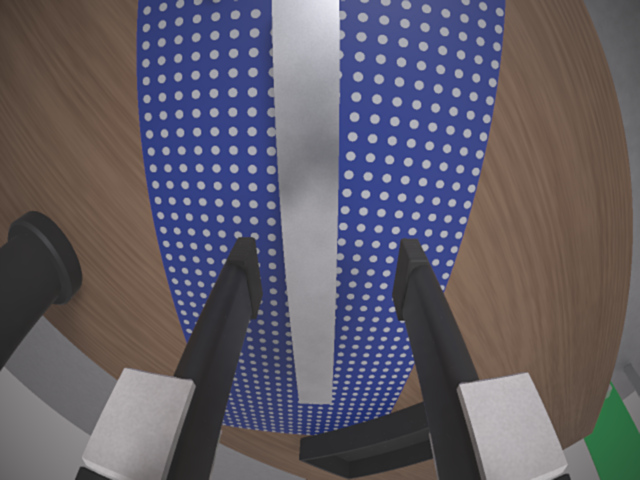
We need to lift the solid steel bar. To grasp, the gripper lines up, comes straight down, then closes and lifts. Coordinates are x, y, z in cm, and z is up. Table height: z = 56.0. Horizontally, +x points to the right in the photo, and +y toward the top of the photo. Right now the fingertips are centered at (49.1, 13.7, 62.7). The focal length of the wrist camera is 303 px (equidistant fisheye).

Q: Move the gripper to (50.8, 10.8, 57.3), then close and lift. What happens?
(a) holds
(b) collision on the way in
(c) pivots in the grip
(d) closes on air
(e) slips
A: b

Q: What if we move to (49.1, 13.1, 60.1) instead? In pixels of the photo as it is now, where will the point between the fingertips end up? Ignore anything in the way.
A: (327, 246)

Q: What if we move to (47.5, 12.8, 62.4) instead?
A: (288, 281)
